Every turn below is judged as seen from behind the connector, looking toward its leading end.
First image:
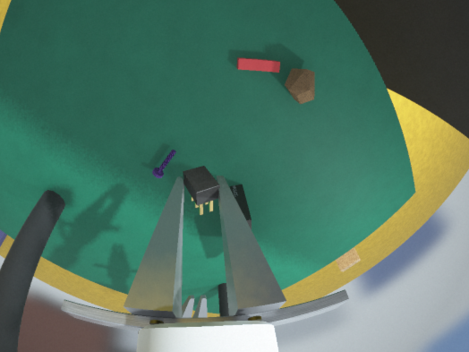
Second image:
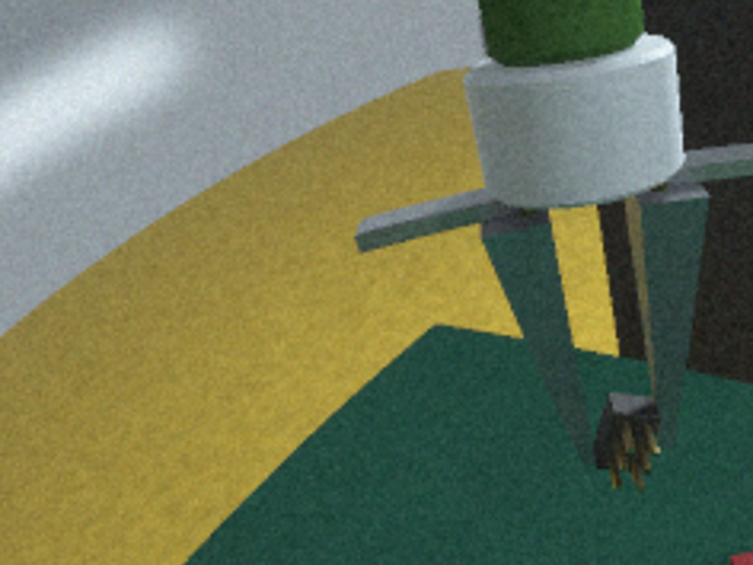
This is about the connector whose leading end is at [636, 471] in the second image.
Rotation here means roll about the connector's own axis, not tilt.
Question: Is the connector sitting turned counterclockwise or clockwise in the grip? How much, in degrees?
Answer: 23° counterclockwise
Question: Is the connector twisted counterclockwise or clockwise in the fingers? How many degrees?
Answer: 23° counterclockwise
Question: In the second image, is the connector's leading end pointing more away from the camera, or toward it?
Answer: Toward
